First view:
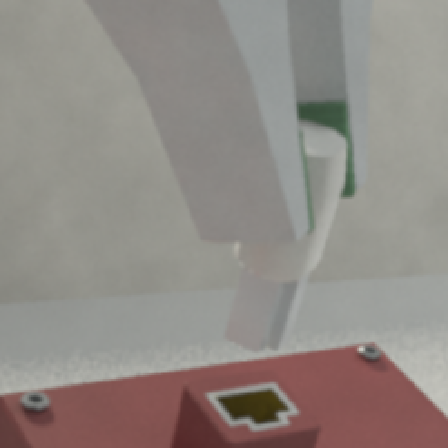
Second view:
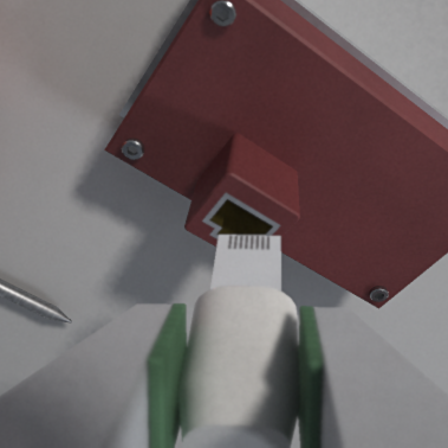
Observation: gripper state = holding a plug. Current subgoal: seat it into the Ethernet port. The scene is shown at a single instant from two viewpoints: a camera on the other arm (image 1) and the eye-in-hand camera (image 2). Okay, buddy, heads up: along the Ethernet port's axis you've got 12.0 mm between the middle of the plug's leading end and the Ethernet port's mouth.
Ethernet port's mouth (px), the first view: [253, 403]
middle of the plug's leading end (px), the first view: [254, 333]
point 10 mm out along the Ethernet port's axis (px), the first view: [264, 357]
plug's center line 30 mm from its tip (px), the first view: [300, 175]
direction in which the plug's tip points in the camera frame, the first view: [-0.28, 0.78, 0.56]
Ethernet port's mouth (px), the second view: [241, 223]
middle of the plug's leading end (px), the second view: [249, 247]
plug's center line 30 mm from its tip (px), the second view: [239, 398]
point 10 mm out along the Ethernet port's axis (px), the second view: [237, 254]
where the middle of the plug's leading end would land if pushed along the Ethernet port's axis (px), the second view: [253, 210]
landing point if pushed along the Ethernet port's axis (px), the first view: [241, 389]
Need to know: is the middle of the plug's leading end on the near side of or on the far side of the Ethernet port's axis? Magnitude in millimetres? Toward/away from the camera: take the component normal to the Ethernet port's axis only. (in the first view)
far side, 3.5 mm
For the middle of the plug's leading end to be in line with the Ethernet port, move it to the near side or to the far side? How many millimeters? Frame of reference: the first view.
near side, 3.5 mm
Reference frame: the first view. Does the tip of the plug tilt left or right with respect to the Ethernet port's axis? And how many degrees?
left, 2°
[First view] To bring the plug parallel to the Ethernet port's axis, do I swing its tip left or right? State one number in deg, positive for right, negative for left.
2
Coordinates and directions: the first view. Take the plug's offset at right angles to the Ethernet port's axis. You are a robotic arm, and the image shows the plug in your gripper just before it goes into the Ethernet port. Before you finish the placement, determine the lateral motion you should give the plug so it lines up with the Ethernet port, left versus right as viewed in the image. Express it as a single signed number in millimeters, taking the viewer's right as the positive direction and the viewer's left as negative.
+2.6 mm
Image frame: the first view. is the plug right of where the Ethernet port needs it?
no
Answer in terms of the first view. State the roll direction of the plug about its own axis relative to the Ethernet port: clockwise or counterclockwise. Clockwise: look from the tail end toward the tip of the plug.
counterclockwise
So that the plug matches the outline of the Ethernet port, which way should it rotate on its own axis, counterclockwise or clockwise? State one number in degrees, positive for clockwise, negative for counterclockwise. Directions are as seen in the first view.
35
